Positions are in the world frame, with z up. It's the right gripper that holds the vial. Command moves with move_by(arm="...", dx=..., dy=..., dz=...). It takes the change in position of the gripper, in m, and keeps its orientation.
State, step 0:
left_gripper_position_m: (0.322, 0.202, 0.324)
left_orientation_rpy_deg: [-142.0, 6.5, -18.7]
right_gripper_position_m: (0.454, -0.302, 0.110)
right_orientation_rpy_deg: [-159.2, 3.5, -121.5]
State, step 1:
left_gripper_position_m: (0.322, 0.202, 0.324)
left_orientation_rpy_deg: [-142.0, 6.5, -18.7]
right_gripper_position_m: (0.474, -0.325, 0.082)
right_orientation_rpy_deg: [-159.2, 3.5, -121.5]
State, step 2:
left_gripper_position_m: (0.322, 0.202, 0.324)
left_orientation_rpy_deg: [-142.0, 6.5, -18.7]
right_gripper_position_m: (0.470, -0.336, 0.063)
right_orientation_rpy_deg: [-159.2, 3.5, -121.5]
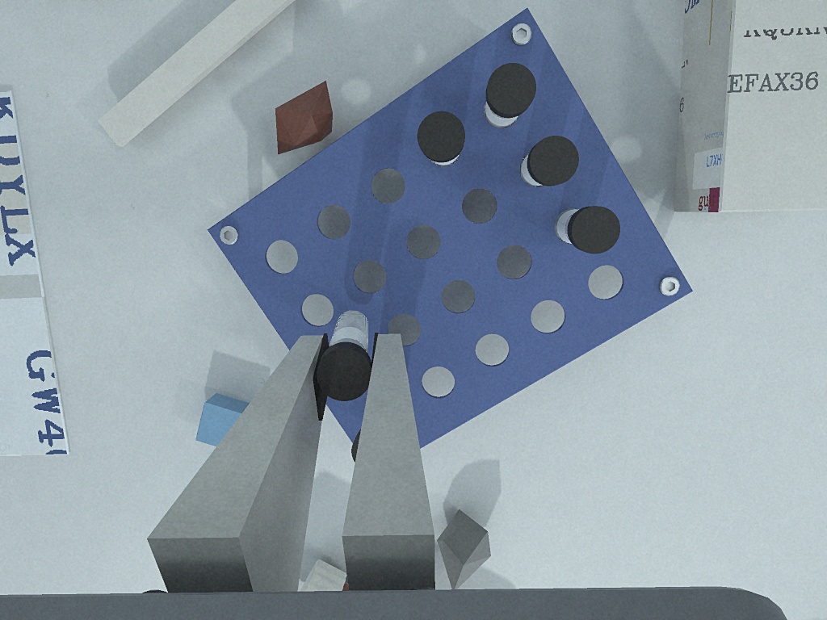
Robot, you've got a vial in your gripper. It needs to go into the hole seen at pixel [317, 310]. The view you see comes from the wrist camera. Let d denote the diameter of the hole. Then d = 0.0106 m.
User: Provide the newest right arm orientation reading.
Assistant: [-159.2, 3.5, -121.5]

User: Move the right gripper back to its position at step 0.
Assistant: move_by(arm="right", dx=-0.016, dy=0.034, dz=0.047)

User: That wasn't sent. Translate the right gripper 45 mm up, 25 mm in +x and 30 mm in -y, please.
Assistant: move_by(arm="right", dx=0.025, dy=-0.030, dz=0.045)
